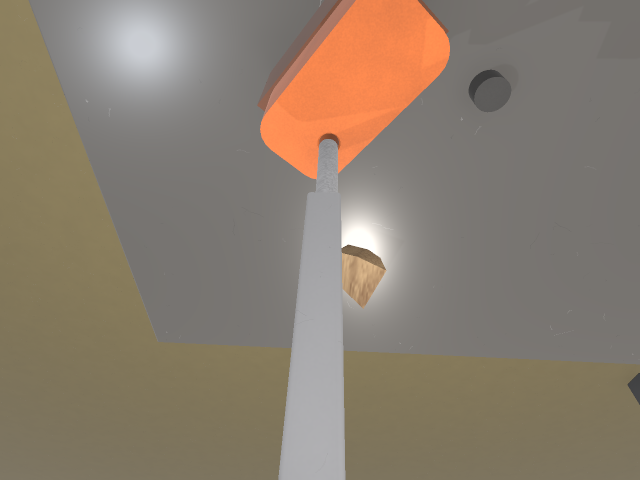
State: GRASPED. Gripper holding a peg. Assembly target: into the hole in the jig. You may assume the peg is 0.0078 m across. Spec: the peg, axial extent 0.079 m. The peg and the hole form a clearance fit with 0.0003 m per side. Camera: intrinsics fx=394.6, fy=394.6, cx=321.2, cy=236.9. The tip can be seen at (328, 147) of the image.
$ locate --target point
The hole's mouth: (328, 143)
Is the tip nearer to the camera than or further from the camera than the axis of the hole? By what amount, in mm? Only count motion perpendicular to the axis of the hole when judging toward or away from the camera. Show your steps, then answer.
Tip at (328, 147), hole at (328, 143)
Gap along the axis ≈ 1.7 mm
Pushed straight in, it lands at (328, 145)
Its miss has a component of 2.2 px further from the camera
Scale that way ≈ 2.22 px/mm
Offset = 2.2 / 2.22 = 1.0 mm
Answer: 1.0 mm further
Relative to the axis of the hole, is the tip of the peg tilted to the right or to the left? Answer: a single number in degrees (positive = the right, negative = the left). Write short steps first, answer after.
Tip at (328, 147)
30 mm back along its center line: (327, 186)
If it were straight, that would be at (327, 186)
The difference has a component of 0.0 px to the left
At about 2.82 px/mm, that's 0.0 / 2.82 = 0.0 mm
Its back end leans asin(0.0 / 30) = 0° that way
Answer: 0
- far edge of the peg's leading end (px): (328, 156)
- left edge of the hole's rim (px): (318, 143)
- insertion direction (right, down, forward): [0.03, -0.64, 0.77]
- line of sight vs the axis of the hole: 26°
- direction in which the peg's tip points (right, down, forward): [0.03, -0.64, 0.77]
